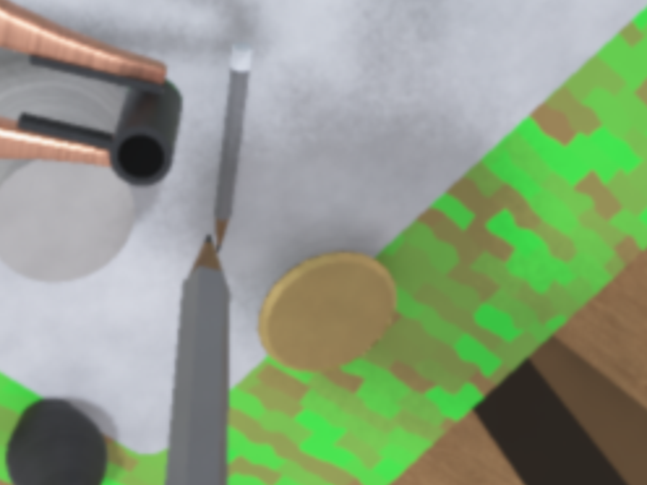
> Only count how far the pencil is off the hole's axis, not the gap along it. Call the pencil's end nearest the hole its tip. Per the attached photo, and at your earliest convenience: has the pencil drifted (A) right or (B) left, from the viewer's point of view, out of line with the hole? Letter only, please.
A
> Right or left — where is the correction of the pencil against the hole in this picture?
Left
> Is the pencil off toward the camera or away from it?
away
